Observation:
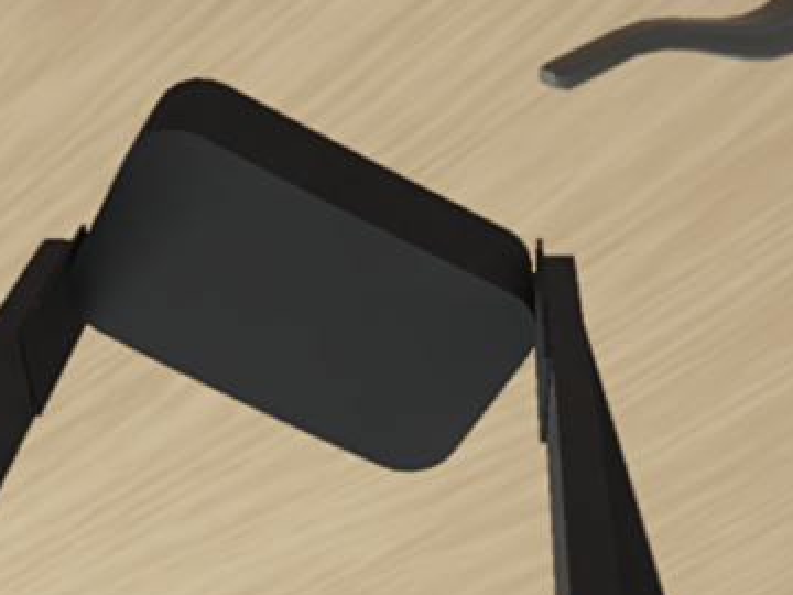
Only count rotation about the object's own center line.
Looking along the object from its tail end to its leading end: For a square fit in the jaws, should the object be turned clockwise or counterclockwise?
counterclockwise

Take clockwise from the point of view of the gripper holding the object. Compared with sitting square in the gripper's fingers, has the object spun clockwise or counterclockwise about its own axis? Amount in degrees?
29° clockwise

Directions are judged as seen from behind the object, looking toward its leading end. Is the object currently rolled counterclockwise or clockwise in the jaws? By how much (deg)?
29° clockwise
